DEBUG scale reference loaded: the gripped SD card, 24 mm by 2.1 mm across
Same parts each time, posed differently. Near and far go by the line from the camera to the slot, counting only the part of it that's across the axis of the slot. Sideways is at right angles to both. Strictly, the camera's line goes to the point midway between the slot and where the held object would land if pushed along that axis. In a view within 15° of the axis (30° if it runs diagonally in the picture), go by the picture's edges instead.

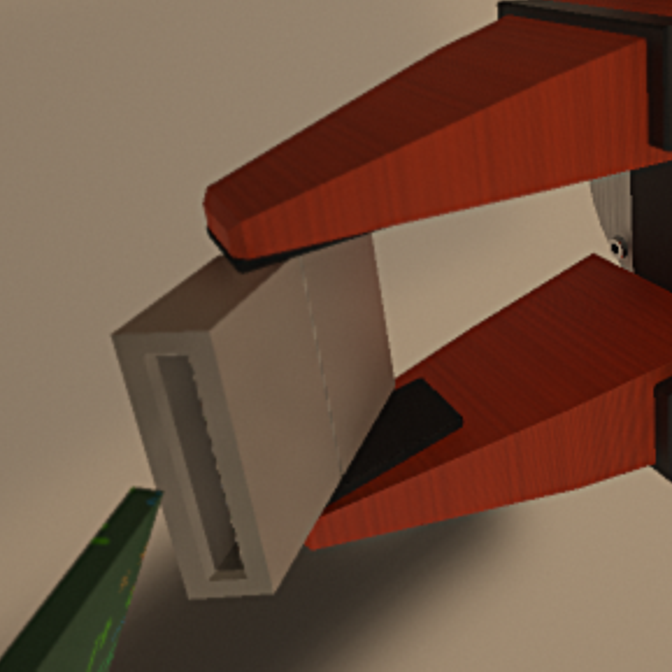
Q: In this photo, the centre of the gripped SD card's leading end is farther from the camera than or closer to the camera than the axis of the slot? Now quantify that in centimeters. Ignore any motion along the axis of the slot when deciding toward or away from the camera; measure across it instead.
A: Farther, 0.40 cm

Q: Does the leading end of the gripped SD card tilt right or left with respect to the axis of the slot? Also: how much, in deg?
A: Left, 6°

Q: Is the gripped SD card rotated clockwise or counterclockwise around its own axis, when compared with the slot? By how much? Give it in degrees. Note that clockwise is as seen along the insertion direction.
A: Clockwise, 24°

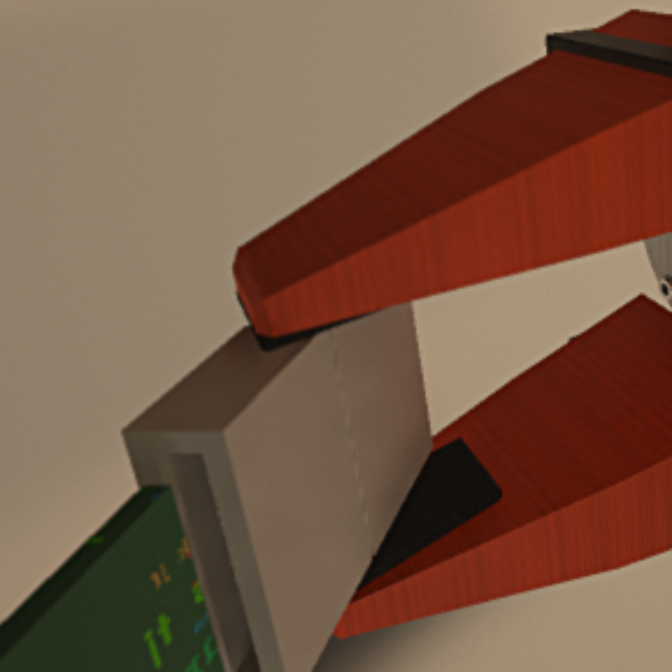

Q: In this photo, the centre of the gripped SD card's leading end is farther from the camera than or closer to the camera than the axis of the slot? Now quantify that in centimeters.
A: 0.00 cm

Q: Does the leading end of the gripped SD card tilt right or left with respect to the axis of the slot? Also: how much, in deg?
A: 0°

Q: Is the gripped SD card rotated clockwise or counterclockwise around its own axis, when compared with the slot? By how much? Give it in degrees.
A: 0°

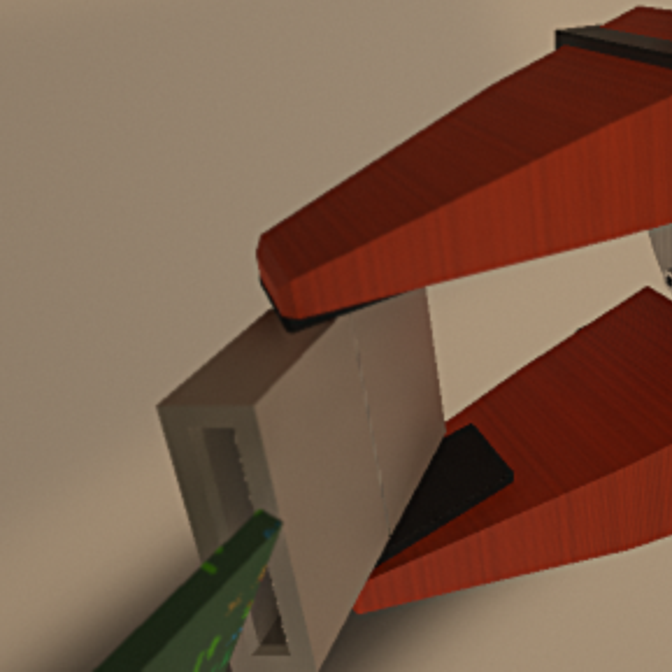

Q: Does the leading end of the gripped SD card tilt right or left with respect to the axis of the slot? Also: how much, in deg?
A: Right, 9°

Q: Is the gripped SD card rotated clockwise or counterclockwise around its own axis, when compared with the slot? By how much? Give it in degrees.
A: Clockwise, 27°

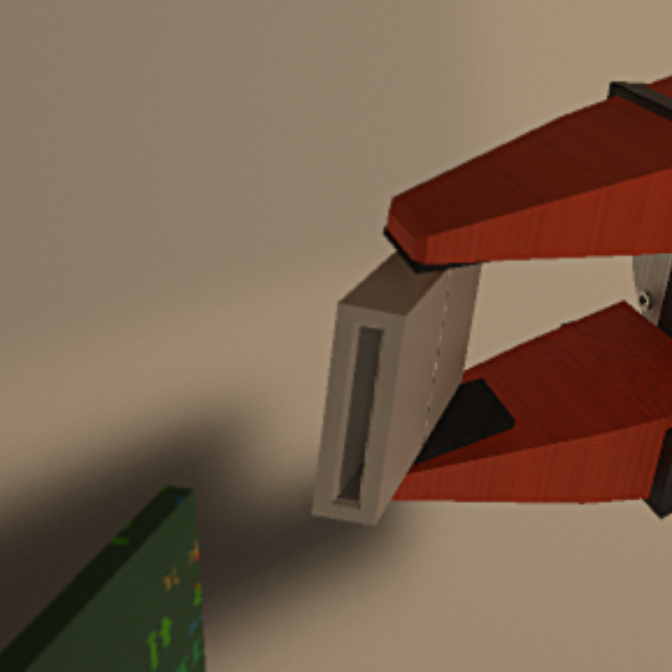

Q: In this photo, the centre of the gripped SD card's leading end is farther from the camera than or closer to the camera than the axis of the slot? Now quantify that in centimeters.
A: Closer, 0.31 cm

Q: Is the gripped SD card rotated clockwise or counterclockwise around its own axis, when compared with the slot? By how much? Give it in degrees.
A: Counterclockwise, 4°

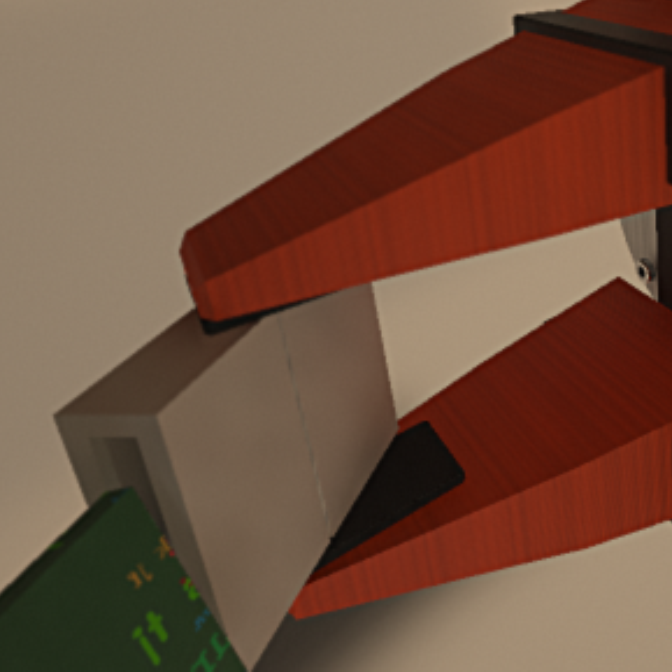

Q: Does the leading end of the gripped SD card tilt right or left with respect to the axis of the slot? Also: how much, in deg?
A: 0°

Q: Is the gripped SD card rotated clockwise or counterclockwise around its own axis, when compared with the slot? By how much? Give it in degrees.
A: Counterclockwise, 13°

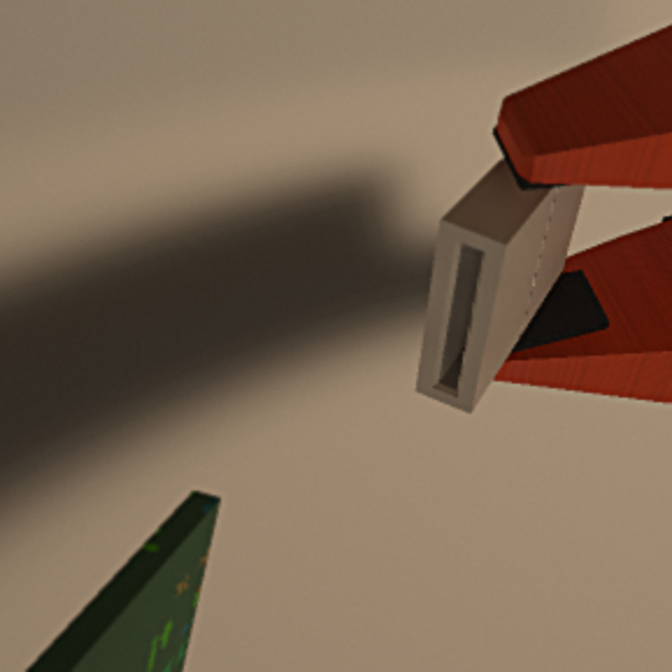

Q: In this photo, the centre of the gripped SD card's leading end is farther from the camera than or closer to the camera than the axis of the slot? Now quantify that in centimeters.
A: Farther, 0.48 cm

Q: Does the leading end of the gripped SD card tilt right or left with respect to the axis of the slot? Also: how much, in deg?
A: Left, 3°

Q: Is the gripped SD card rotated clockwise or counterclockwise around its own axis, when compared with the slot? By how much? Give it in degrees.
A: Clockwise, 2°

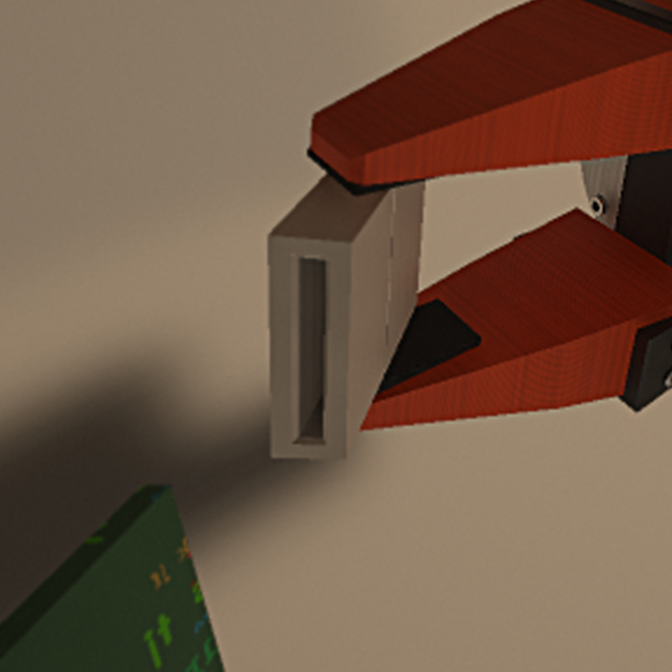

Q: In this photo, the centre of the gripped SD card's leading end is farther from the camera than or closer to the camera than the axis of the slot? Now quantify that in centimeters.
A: Farther, 0.45 cm

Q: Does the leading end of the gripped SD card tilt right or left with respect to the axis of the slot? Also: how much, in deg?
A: Right, 9°

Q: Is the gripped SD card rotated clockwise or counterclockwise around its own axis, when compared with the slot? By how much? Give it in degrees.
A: Counterclockwise, 12°
